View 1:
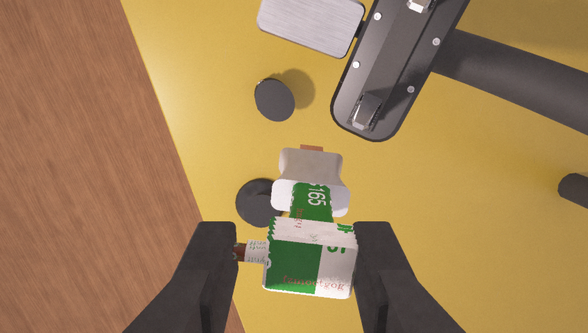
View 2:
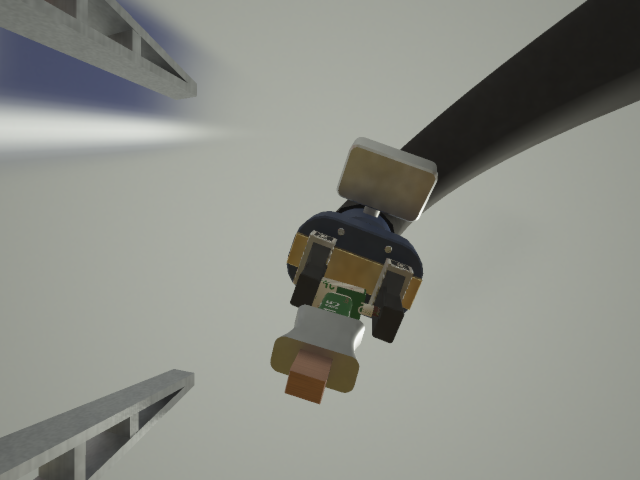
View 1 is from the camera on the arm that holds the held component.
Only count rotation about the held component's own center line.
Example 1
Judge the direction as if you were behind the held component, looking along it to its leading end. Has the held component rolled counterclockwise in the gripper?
no
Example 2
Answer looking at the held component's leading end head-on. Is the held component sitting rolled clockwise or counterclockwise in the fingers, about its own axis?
counterclockwise
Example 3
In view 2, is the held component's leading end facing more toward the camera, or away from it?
toward
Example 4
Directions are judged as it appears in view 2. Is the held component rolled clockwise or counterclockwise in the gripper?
counterclockwise
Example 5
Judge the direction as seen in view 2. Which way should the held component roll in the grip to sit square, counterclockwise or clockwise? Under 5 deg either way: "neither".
clockwise
